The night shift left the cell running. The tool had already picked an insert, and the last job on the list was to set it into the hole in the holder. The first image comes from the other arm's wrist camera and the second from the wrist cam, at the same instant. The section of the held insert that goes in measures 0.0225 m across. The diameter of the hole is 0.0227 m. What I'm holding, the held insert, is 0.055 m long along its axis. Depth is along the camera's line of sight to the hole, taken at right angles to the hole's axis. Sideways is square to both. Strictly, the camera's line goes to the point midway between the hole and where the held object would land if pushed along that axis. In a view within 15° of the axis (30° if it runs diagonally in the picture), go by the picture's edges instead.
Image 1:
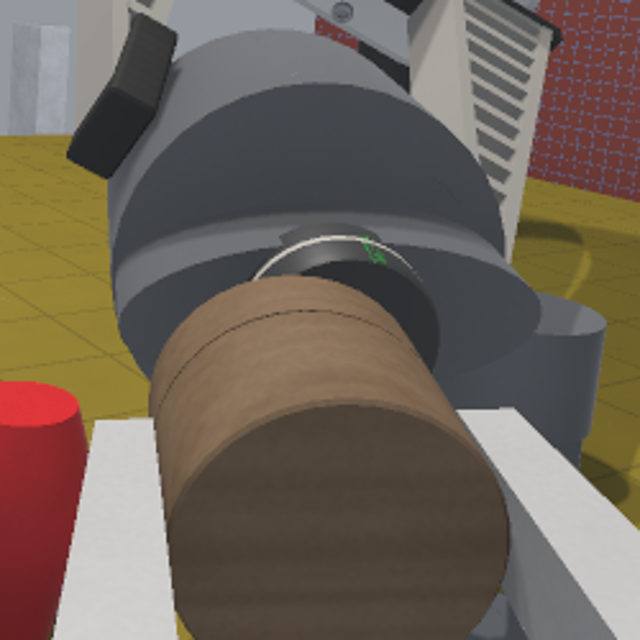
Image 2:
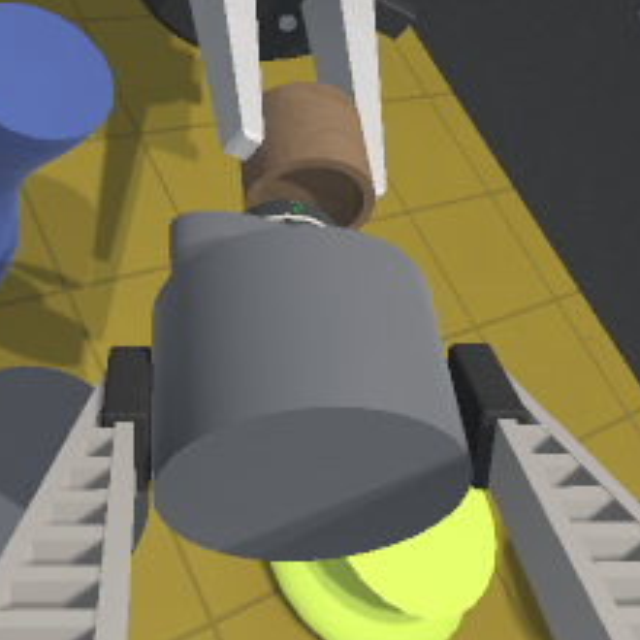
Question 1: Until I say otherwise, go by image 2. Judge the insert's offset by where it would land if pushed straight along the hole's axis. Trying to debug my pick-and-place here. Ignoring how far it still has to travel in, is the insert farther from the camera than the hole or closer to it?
Closer
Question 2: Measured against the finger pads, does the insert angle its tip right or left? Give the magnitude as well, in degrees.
left, 1°
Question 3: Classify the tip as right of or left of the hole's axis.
left
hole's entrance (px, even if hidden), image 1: (285, 402)
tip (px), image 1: (343, 348)
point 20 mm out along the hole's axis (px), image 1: (255, 316)
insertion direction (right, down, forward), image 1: [0.01, 0.28, -0.96]
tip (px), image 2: (279, 236)
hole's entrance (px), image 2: (309, 205)
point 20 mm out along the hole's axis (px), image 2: (319, 280)
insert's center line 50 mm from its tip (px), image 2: (307, 463)
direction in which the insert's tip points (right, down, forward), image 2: [-0.02, -0.74, 0.68]
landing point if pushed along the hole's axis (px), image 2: (274, 192)
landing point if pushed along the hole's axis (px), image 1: (370, 403)
